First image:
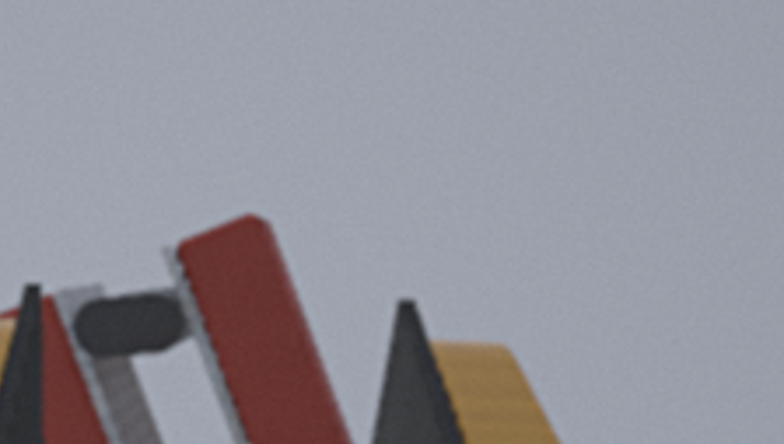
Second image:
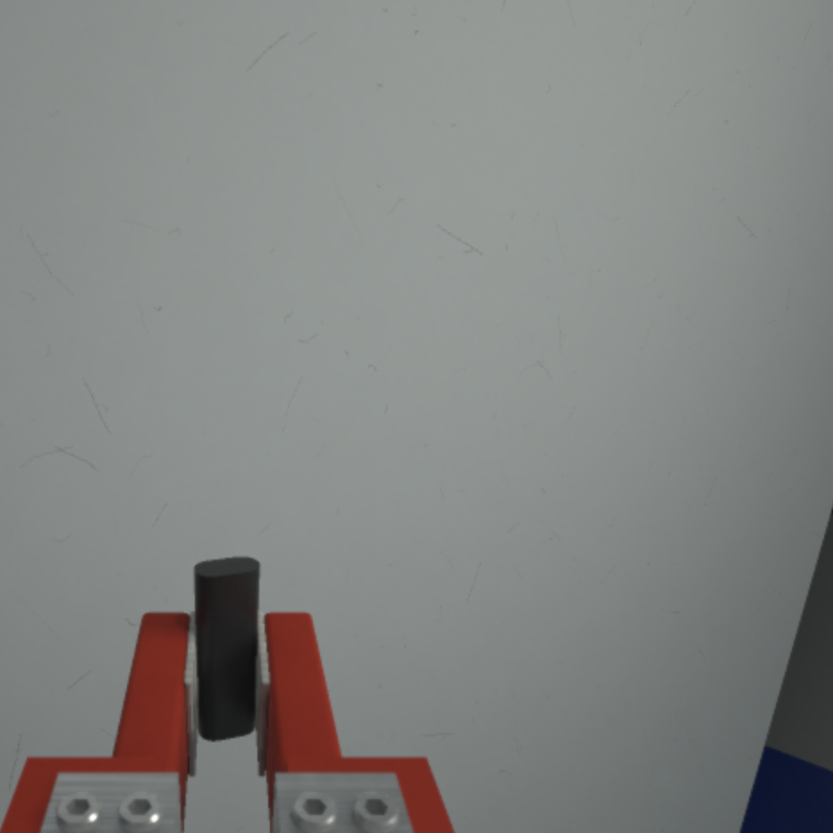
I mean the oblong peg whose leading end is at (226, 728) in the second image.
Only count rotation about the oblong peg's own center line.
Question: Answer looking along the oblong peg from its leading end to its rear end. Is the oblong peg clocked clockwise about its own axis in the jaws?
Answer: Yes
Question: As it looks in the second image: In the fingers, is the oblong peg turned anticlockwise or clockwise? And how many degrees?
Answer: 17° anticlockwise
